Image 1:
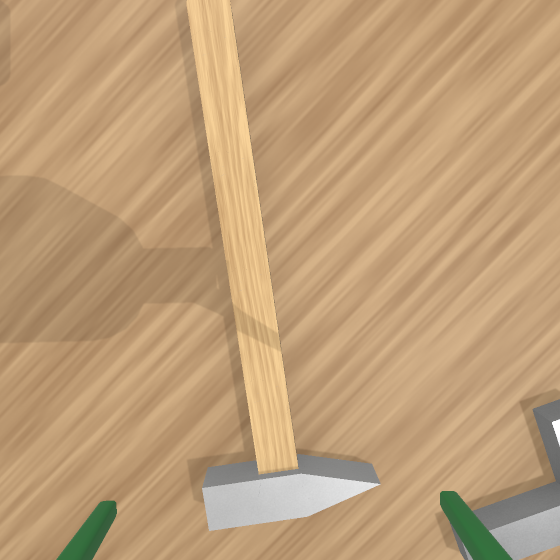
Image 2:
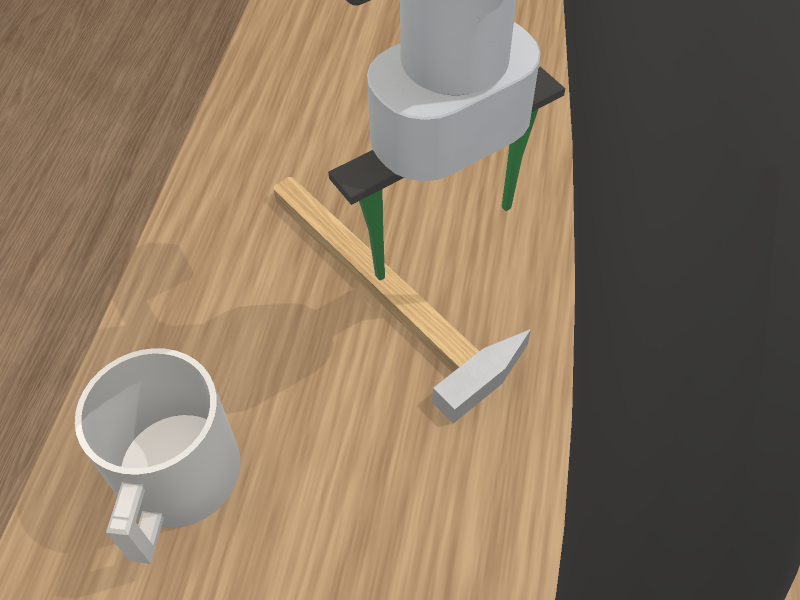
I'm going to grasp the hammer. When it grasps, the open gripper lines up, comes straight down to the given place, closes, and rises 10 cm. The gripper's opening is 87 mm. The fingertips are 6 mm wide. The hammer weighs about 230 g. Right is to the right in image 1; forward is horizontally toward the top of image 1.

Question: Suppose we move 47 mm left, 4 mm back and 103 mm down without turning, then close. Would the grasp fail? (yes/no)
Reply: yes

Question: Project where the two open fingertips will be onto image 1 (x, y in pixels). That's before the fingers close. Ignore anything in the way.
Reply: (83, 398) and (268, 393)
